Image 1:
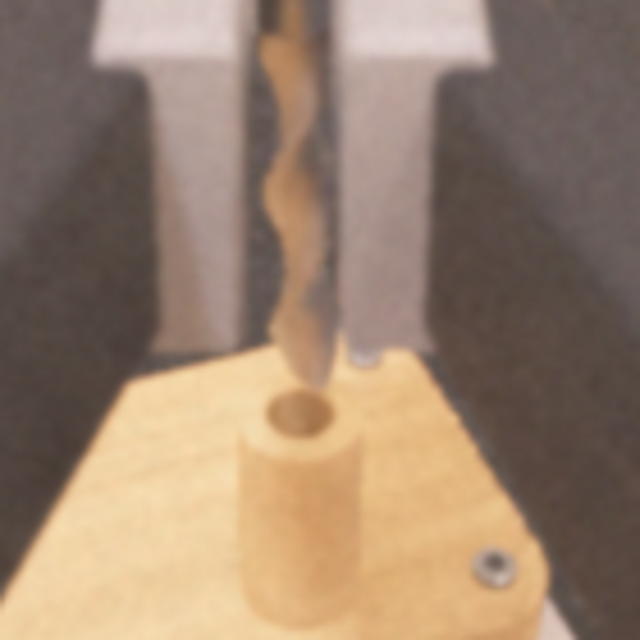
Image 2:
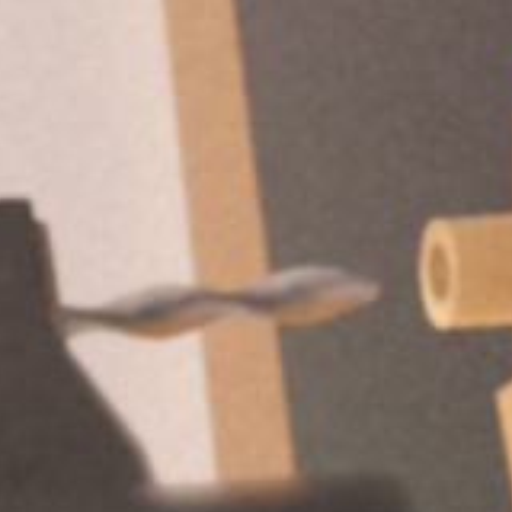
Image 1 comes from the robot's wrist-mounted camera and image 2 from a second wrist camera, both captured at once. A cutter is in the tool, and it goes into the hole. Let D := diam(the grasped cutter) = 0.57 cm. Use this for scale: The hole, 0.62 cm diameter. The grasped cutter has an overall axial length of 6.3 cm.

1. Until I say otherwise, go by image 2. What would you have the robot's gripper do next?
Swing the cutter's back end 2 degrees up in the image, pivoting on its leading end. Shift the cutter 1 mm up in the image and 3 mm away from the camera. Then guide it straight in.
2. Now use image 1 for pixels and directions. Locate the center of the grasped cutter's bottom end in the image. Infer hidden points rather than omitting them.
[305, 369]
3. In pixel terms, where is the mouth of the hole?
[300, 414]
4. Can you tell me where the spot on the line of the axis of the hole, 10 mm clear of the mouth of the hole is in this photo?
[300, 325]
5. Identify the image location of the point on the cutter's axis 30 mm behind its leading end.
[296, 76]
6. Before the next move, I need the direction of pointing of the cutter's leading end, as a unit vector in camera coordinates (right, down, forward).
[0.03, 0.85, 0.53]
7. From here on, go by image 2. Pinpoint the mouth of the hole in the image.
[438, 273]
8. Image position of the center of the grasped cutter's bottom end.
[369, 289]
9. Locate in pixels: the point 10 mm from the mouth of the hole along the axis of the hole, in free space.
[340, 280]
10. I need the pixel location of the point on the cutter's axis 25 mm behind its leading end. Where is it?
[122, 316]
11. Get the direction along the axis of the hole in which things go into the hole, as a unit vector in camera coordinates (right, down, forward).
[1.00, -0.07, -0.04]
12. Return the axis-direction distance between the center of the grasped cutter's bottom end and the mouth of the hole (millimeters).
8 mm
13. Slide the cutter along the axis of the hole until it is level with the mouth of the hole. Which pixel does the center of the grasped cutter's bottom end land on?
[449, 283]
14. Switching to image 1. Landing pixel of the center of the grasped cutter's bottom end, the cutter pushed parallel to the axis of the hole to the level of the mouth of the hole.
[305, 440]
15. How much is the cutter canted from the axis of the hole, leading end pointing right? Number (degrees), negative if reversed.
2
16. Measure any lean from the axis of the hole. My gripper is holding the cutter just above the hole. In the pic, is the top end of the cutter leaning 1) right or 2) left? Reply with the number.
2
